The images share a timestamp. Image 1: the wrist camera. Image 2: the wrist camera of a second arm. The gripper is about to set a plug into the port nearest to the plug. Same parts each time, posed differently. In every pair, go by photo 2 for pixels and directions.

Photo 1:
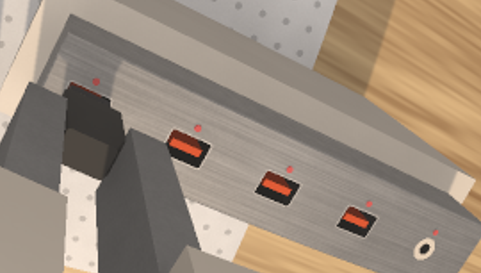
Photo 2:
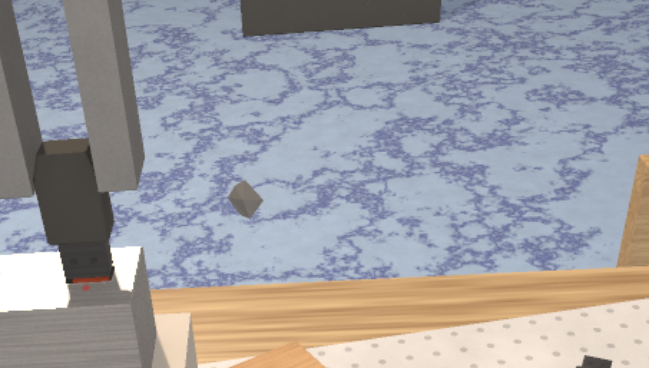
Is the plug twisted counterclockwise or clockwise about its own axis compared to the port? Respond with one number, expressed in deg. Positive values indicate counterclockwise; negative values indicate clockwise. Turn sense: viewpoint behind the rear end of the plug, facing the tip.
0

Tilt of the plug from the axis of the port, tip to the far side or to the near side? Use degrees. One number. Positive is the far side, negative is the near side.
0

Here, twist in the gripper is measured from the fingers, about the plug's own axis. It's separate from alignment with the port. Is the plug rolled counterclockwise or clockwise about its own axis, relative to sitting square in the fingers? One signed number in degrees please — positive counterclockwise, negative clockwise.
0

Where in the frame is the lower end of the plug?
[89, 270]

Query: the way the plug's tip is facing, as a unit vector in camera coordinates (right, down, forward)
[0.08, 0.82, 0.57]

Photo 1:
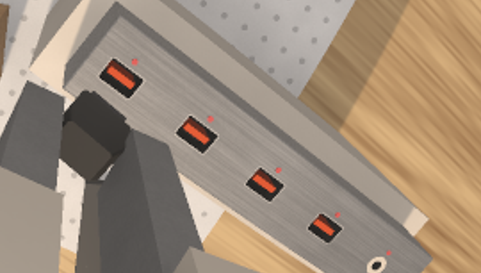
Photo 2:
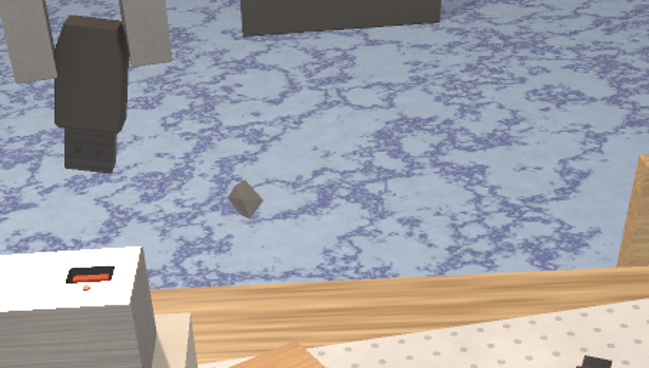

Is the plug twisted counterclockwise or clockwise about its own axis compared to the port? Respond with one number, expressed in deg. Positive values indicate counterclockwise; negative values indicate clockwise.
-2

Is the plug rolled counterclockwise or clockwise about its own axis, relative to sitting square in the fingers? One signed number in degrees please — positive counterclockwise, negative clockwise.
-13

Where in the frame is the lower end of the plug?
[90, 165]

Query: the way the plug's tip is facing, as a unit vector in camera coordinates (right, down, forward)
[-0.10, 0.82, 0.56]

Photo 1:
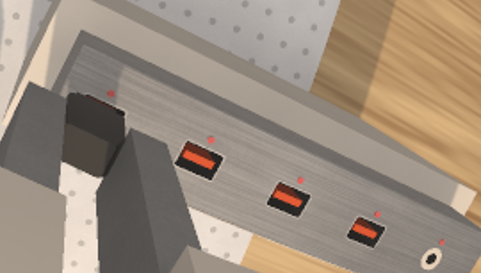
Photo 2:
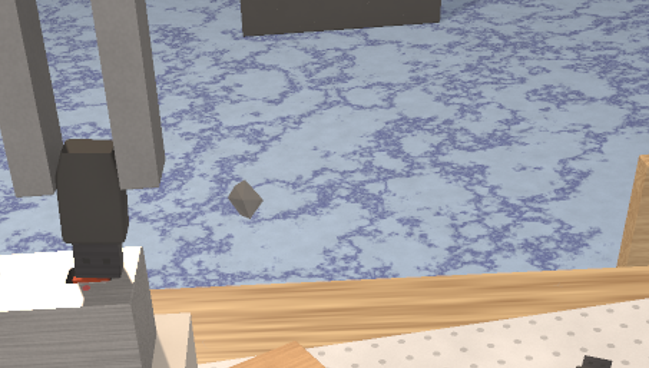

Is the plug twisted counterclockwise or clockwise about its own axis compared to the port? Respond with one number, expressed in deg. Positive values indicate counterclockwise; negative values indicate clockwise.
0

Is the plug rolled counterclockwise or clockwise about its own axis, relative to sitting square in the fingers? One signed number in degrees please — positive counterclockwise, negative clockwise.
0

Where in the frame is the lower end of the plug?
[100, 271]

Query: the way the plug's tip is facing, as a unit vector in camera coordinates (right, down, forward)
[0.00, 0.82, 0.57]

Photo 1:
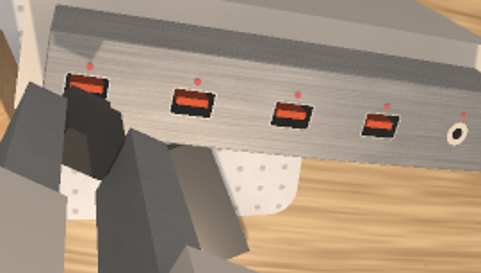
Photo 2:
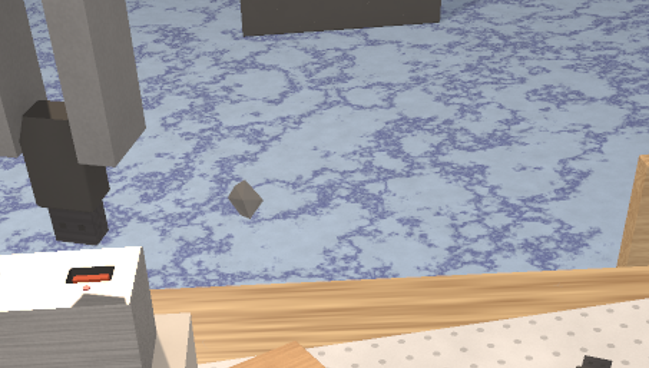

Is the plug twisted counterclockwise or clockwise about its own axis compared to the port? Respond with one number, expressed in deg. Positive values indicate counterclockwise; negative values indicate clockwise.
-17

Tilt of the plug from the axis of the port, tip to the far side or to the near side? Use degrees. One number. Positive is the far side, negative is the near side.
+5

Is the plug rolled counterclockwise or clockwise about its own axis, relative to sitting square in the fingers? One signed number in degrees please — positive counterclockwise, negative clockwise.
0

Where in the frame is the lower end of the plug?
[82, 235]

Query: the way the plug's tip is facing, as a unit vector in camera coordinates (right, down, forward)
[0.09, 0.76, 0.65]
